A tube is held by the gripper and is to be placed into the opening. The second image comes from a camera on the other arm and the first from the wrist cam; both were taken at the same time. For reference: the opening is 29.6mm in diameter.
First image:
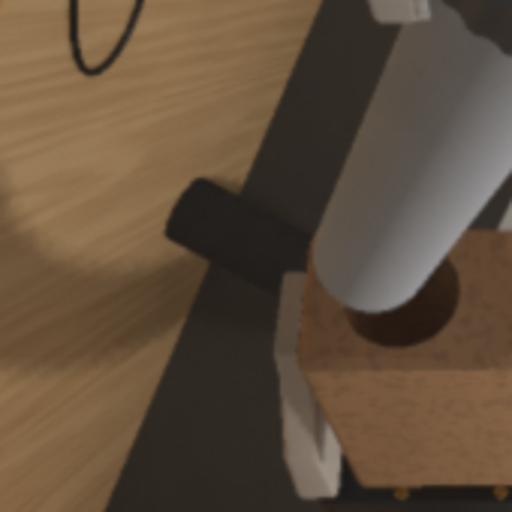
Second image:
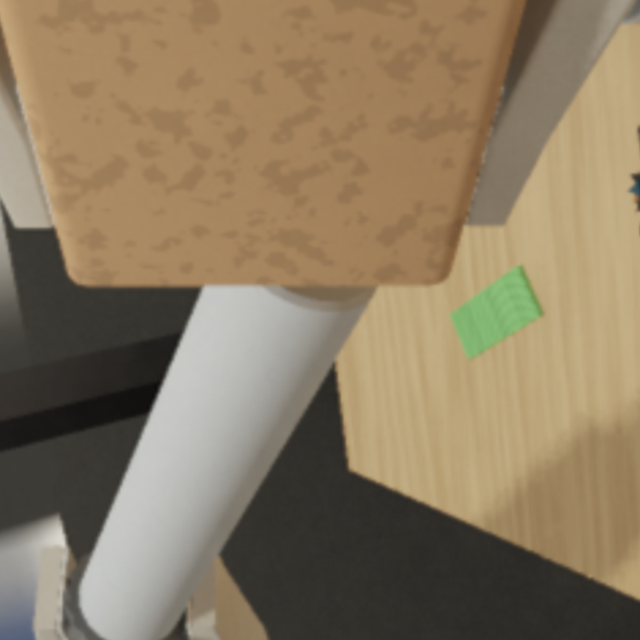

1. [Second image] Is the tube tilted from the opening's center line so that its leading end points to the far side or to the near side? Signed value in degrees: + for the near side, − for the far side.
-10.6
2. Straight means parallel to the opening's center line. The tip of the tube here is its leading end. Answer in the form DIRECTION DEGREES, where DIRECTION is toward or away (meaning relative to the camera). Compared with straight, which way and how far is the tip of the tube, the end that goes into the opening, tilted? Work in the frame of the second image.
away 10.6
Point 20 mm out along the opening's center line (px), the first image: (390, 254)
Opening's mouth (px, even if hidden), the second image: (277, 193)
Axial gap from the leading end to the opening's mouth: 15.9 mm
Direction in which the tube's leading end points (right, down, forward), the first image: [-0.29, 0.39, 0.87]
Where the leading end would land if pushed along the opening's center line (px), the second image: (312, 183)
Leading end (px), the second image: (307, 248)
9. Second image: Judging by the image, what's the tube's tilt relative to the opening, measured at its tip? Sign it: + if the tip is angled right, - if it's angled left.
18.2°
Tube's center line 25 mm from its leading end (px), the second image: (259, 342)
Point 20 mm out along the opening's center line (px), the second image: (275, 271)
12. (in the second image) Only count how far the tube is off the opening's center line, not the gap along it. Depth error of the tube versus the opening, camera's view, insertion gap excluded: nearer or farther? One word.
farther
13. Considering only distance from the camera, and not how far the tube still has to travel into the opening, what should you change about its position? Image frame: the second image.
Move it closer to the camera
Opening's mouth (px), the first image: (400, 292)
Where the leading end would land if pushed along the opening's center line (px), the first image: (379, 285)
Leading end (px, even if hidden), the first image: (370, 256)
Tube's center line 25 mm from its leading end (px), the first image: (390, 221)
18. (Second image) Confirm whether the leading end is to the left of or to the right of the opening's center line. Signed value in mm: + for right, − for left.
5.3
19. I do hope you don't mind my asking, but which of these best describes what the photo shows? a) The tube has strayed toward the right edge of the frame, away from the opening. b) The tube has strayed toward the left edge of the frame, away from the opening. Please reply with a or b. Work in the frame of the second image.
a
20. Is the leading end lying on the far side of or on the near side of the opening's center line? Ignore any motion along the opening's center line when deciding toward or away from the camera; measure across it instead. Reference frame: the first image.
Far side
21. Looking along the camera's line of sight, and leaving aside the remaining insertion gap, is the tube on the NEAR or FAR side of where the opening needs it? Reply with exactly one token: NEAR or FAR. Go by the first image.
FAR
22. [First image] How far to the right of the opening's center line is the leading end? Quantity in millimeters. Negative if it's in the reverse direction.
-4.6
